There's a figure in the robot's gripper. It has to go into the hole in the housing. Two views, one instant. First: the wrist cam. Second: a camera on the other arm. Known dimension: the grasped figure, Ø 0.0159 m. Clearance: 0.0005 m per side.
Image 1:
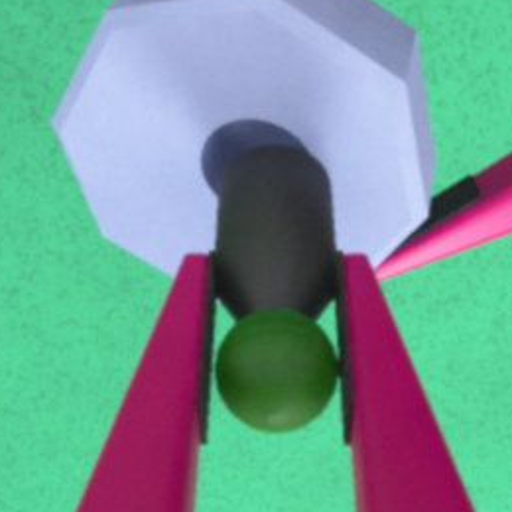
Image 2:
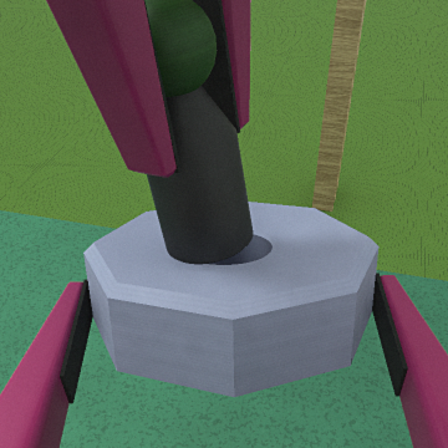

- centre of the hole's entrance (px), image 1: [257, 170]
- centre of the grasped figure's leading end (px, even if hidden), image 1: [274, 188]
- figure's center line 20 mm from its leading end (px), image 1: [275, 288]
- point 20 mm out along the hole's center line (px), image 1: [221, 262]
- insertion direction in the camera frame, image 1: [0.23, -0.68, 0.70]
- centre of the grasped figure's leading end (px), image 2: [210, 241]
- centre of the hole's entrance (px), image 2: [226, 247]
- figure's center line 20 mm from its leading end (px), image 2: [187, 134]
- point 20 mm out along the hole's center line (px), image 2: [223, 136]
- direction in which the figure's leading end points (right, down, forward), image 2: [0.16, 0.80, 0.58]
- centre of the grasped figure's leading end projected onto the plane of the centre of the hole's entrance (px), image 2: [210, 250]
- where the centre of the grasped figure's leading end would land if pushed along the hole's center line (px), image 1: [277, 181]

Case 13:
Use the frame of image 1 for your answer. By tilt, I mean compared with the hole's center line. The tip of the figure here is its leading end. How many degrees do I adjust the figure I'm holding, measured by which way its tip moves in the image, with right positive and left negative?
12°

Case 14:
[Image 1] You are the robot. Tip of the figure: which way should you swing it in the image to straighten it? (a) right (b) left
a

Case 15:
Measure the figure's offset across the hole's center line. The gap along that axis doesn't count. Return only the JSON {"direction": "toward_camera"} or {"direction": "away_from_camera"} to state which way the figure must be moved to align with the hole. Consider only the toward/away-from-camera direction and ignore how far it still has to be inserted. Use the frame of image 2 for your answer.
{"direction": "away_from_camera"}

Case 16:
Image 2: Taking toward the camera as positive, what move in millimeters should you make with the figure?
-1 mm

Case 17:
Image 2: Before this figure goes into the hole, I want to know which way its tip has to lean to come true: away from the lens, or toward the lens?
Toward the lens

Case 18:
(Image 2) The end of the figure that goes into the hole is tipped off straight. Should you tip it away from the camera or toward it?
toward
